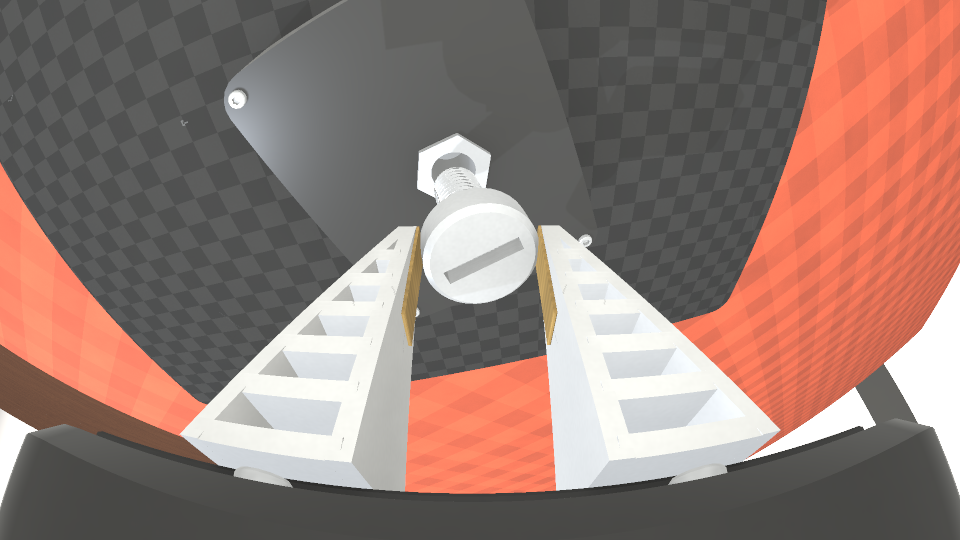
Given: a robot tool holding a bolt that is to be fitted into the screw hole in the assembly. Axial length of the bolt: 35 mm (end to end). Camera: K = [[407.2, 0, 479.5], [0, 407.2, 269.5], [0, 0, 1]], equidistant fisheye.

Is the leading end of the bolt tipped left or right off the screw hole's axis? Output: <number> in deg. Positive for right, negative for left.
-3
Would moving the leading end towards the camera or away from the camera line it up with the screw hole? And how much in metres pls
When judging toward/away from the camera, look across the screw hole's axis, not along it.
0.000 m
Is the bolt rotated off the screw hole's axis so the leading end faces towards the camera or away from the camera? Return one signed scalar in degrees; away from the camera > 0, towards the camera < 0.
9
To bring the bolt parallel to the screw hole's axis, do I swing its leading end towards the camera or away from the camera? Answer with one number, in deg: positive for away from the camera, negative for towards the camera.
-9
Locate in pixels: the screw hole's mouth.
[453, 172]
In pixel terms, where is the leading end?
[455, 187]
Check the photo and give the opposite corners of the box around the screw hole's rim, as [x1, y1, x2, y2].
[431, 152, 475, 190]
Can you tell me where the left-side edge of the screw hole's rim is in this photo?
[431, 177]
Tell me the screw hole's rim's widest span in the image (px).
45
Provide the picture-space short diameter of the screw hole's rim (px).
38
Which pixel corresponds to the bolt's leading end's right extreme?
[476, 181]
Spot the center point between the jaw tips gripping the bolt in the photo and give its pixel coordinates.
[478, 242]
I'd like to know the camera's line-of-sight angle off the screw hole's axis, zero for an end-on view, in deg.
31
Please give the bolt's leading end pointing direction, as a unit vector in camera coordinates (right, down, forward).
[-0.20, -0.57, 0.80]
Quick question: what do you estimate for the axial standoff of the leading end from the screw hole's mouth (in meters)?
0.008
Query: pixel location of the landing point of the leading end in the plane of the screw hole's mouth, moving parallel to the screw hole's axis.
[452, 171]
